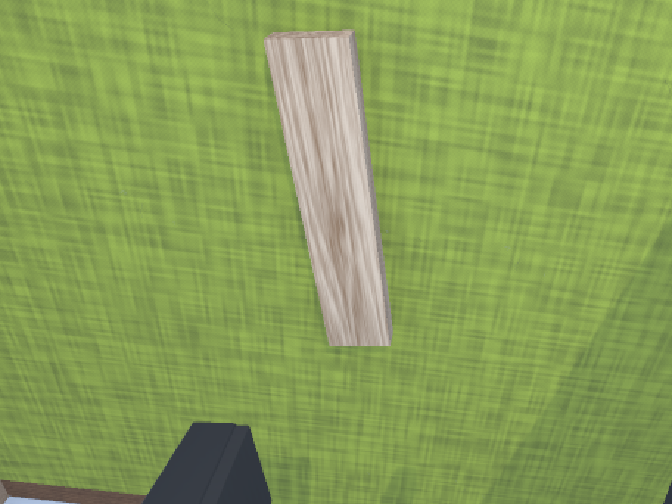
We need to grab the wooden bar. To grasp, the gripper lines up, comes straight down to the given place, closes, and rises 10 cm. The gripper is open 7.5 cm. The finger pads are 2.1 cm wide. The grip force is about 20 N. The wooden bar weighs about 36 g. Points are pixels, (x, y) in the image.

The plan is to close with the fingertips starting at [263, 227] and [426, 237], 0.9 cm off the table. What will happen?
It's held firmly, and lifts cleanly.
